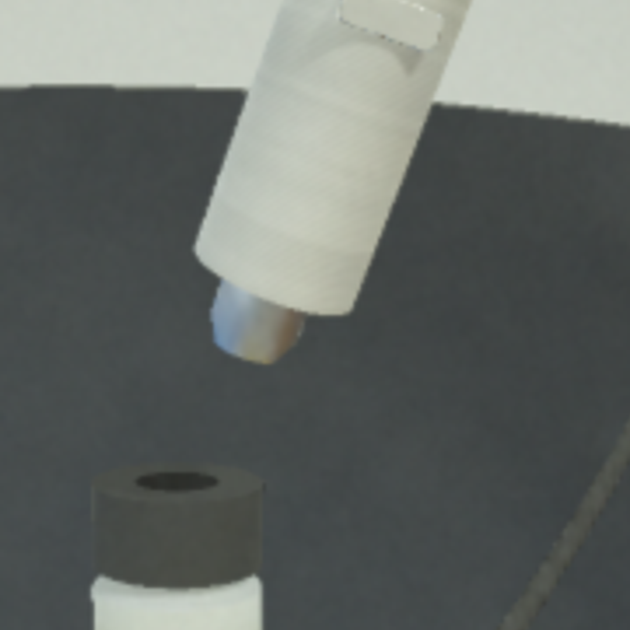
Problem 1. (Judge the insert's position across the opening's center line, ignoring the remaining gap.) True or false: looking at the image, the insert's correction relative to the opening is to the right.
False

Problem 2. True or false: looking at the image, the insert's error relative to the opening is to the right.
True

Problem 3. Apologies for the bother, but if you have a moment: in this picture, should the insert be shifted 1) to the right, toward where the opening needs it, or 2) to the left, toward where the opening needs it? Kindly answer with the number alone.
2

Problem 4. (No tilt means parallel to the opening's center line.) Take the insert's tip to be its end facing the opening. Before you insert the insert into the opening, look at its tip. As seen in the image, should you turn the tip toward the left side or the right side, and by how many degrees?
The right side, 17.8 degrees

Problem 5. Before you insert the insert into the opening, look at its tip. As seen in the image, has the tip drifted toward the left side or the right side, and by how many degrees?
The left side, 17.8 degrees

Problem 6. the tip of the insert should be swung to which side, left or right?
right

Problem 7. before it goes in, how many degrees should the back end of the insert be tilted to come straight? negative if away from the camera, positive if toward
-7.6°

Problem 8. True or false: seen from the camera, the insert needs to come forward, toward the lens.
False

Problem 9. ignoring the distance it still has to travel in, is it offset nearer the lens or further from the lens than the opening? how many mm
nearer the lens, 11.2 mm
